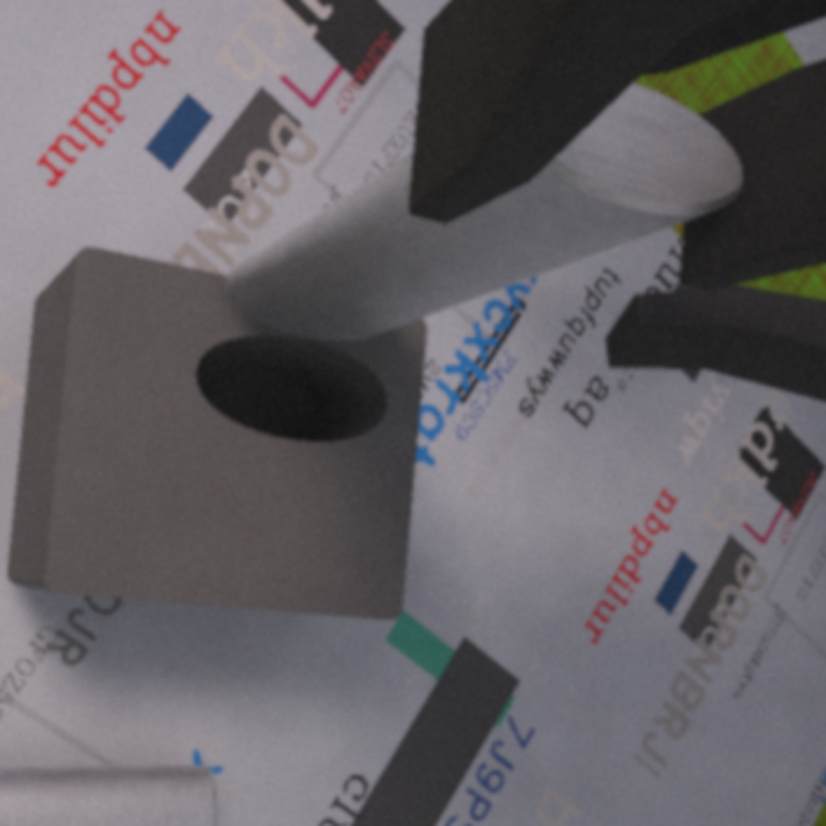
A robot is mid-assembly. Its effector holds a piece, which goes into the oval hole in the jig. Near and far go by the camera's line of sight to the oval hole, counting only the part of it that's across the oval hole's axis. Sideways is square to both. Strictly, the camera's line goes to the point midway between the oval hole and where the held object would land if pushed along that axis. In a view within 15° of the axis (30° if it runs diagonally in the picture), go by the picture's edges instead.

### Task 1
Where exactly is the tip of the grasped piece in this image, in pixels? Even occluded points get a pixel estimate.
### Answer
[308, 300]
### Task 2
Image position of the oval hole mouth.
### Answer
[295, 389]
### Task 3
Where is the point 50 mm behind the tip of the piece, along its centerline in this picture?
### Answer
[431, 241]
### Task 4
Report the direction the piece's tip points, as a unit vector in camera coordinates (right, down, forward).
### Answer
[-0.43, -0.01, 0.90]
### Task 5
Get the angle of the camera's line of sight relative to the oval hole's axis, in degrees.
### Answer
24°
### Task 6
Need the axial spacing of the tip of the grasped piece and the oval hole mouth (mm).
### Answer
0.2 mm
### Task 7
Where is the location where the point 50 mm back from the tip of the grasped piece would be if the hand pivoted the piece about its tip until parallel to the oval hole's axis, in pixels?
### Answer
[432, 241]
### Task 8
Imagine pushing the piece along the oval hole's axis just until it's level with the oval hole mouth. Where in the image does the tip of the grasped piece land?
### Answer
[308, 301]
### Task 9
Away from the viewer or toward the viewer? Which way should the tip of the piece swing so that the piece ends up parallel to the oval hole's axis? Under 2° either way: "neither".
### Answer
neither
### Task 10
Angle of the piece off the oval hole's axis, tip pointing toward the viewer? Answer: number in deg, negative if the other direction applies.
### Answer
0
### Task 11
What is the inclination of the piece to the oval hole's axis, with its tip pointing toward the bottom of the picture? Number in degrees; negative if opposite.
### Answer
0
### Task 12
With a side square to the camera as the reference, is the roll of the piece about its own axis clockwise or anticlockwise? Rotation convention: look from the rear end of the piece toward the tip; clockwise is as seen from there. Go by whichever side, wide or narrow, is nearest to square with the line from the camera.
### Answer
Clockwise
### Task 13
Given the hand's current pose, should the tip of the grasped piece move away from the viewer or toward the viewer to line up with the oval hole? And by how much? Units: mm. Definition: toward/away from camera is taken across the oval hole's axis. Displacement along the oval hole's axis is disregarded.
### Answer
Toward, 9.9 mm
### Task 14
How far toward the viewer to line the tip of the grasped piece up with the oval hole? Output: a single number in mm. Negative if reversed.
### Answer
9.9
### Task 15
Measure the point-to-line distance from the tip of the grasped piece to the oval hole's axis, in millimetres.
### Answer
18.1 mm
